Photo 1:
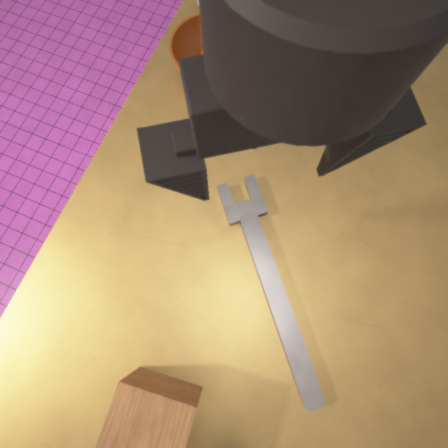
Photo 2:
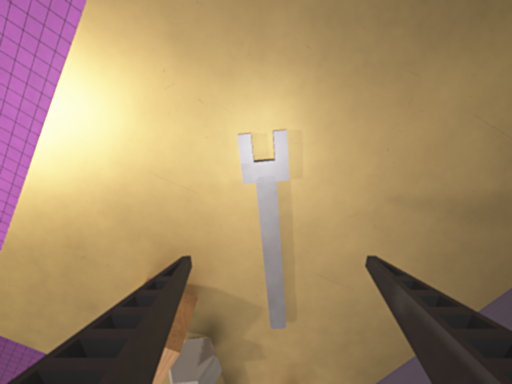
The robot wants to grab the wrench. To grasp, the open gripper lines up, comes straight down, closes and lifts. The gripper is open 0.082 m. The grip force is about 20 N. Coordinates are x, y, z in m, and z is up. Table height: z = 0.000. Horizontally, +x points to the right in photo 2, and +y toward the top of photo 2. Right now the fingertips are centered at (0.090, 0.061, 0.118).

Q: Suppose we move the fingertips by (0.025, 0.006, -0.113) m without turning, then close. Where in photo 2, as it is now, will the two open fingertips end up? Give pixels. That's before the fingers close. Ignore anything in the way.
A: (250, 179) and (336, 179)

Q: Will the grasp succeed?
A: No

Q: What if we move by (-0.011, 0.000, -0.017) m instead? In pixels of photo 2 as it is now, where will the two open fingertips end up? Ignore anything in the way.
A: (180, 240) and (330, 240)

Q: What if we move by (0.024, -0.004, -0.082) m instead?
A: (248, 201) and (346, 201)
